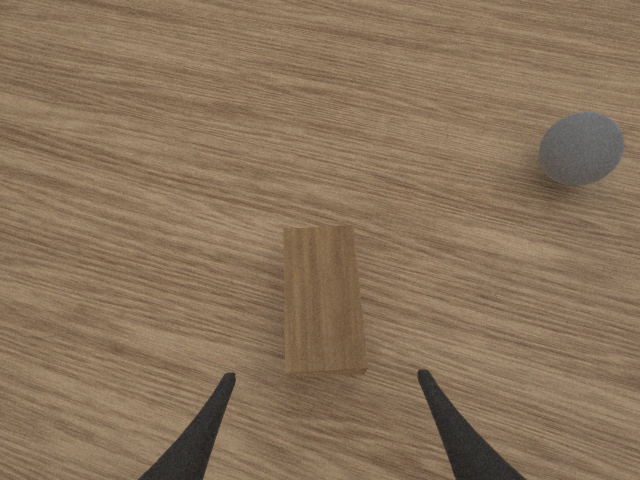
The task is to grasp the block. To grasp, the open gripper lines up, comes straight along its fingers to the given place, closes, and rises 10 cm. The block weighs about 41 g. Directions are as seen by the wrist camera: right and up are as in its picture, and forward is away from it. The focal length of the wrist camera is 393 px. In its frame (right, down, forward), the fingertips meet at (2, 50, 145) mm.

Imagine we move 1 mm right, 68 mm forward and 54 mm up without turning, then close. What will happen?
The fingers miss it, and close on air.

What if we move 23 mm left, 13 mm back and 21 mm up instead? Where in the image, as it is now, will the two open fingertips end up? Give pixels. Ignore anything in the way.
(160, 328) and (359, 325)

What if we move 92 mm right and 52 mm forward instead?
(440, 340) and (575, 338)
